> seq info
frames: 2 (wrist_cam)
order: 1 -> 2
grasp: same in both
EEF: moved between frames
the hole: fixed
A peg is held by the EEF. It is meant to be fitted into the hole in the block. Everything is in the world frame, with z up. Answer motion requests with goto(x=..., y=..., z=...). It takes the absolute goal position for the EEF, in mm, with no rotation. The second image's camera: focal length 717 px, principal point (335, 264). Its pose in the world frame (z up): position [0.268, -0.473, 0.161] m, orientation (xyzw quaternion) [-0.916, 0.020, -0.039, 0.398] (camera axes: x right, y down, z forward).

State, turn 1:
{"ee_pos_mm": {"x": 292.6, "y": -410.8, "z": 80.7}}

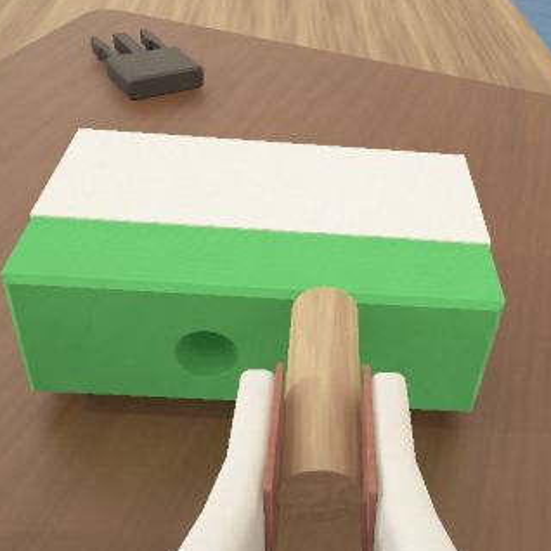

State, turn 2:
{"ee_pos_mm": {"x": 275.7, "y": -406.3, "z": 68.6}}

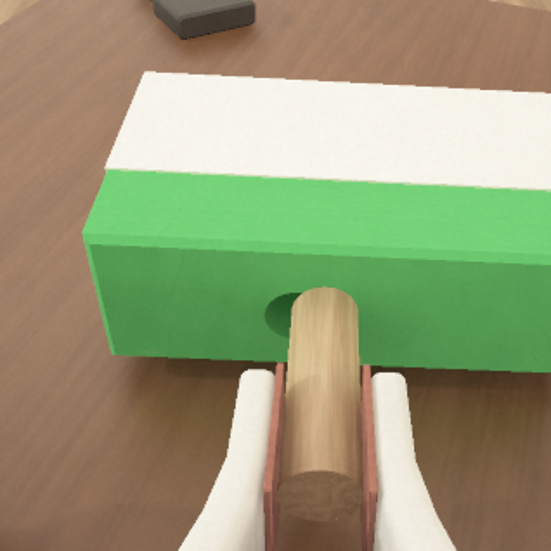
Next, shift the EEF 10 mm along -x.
goto(x=265.7, y=-406.3, z=68.6)
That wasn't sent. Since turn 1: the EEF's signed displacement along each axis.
{"x": -16.9, "y": 4.5, "z": -12.1}
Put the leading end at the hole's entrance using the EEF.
goto(x=271.2, y=-404.9, z=66.0)
